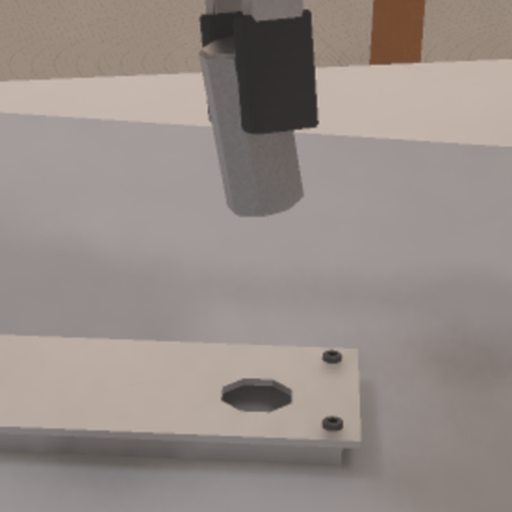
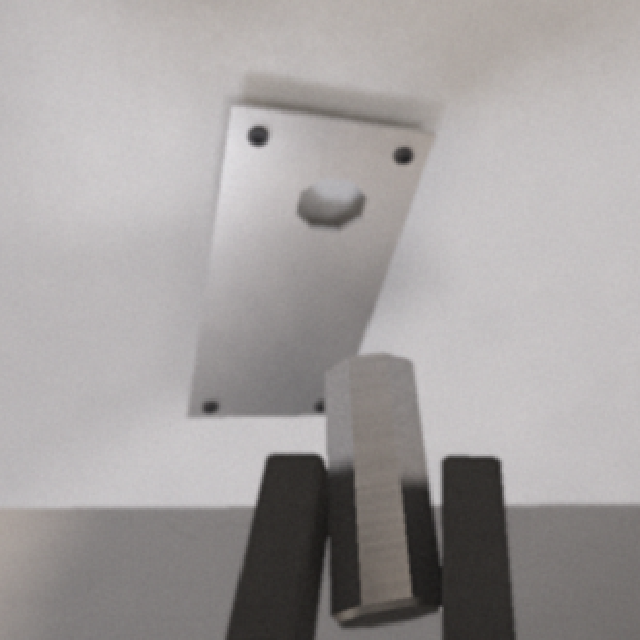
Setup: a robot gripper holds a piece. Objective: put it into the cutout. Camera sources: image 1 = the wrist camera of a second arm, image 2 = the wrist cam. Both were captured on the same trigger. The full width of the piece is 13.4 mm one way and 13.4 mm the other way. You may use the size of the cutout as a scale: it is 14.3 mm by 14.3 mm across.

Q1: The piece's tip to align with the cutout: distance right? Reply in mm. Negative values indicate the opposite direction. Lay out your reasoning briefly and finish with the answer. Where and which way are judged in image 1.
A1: Leading end at (266, 204), cutout at (256, 394)
Gap along the axis ≈ 41.4 mm
Pushed straight in, it lands at (260, 400)
Its miss has a component of 3.5 px right
Scale that way ≈ 4.98 px/mm
Offset = 3.5 / 4.98 = 0.7 mm
Final answer: -0.7

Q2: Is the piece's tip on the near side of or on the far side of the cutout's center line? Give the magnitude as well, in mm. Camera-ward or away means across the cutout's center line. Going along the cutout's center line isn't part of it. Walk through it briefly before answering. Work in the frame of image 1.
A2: Image 1: leading end at (266, 204), cutout at (256, 394)
Image 2: leading end at (370, 371), cutout at (332, 205)
Let g be the gap along the axis, d the offset away from image 1's camera, and s the offset to the right in image 1
s ≈ 0.7 mm
In image 1 it looks 35.4 mm out along the axis: 0.88 g + 0.47 d = 35.4
In image 2 it looks 2.6 mm across the axis (right is positive): -0.96 d + 0.28 s = 2.6
Solving: g = 41.6 mm, d = -2.5 mm
Final answer: Near side, 2.5 mm

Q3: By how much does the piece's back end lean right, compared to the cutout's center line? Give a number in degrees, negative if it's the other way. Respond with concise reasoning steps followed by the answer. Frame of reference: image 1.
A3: Leading end at (266, 204)
10 mm back along its center line: (257, 152)
If it were straight, that would be at (267, 152)
The difference has a component of 10.6 px left
At about 5.48 px/mm, that's 10.6 / 5.48 = 1.9 mm
Its back end leans asin(1.9 / 10) = 11° that way, so its leading end points right
Final answer: -11
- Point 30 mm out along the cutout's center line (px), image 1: (260, 256)
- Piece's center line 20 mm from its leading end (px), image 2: (382, 519)
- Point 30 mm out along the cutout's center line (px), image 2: (346, 316)
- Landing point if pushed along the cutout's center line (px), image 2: (344, 204)
